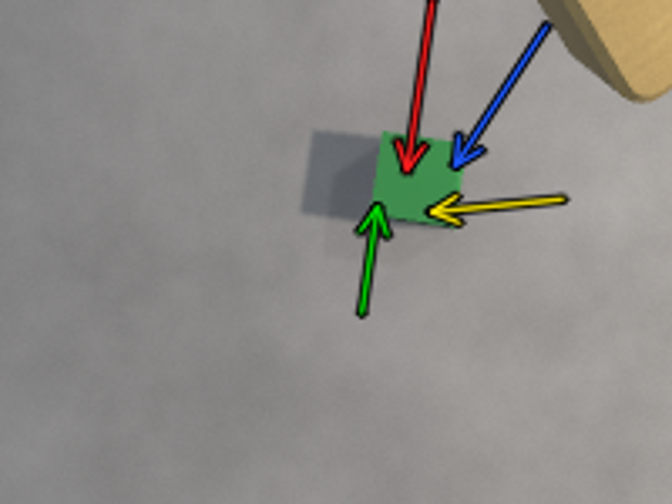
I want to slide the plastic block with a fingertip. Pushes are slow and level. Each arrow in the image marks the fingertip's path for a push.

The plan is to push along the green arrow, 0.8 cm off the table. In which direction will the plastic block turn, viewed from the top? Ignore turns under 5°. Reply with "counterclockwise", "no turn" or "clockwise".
clockwise
